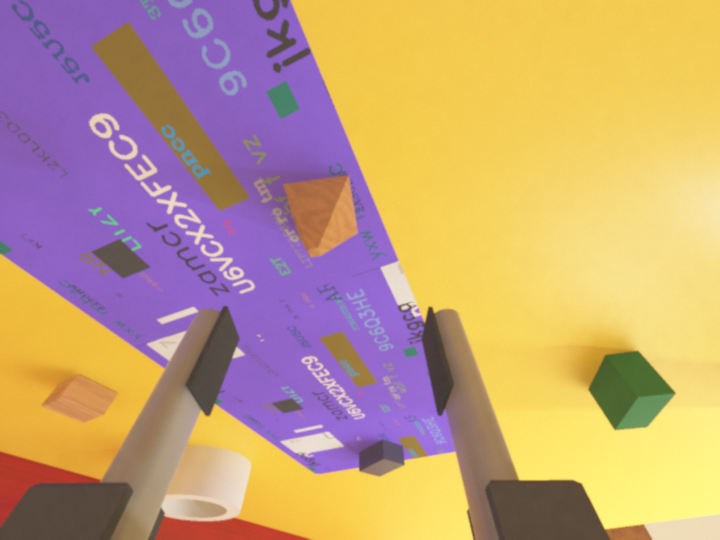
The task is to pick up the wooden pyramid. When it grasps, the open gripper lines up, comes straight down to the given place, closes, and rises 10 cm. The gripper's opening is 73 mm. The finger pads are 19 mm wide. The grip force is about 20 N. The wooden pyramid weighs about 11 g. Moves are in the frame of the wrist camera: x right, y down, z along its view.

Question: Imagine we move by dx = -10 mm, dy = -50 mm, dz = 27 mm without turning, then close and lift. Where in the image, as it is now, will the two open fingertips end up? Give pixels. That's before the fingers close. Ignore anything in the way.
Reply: [237, 207] and [391, 208]

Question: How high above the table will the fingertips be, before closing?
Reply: 20 mm

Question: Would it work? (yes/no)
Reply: yes
